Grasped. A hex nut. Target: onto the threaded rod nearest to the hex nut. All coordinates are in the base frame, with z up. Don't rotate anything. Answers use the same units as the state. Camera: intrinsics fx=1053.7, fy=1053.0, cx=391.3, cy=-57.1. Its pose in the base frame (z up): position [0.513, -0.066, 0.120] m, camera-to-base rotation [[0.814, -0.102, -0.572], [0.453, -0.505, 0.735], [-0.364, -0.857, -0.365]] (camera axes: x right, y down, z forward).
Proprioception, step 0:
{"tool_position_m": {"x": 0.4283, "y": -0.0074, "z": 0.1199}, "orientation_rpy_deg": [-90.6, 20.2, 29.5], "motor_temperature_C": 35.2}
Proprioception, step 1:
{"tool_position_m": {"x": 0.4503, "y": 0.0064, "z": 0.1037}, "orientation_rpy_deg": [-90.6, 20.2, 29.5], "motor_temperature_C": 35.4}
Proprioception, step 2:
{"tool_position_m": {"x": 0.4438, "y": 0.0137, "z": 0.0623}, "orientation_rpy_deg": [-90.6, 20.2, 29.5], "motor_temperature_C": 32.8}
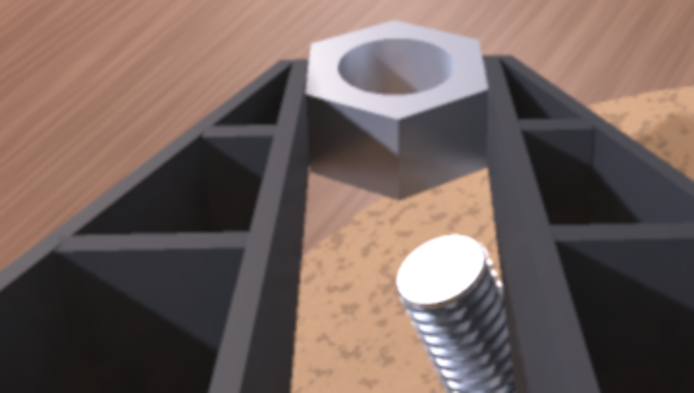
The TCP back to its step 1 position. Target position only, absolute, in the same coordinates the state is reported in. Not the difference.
{"x": 0.4503, "y": 0.0064, "z": 0.1037}
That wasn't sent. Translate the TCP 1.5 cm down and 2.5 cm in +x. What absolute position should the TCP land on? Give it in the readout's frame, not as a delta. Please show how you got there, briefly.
Now at {"x": 0.4438, "y": 0.0137, "z": 0.0623}
Move by {"x": 0.0250, "y": 0.0000, "z": -0.0150}
x: 0.4438 + 0.0250 = 0.4688
y: 0.0137 + 0.0000 = 0.0137
z: 0.0623 - 0.0150 = 0.0473
So: {"x": 0.4688, "y": 0.0137, "z": 0.0473}
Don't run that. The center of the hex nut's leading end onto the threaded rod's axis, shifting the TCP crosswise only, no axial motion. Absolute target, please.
{"x": 0.4421, "y": 0.0132, "z": 0.0623}
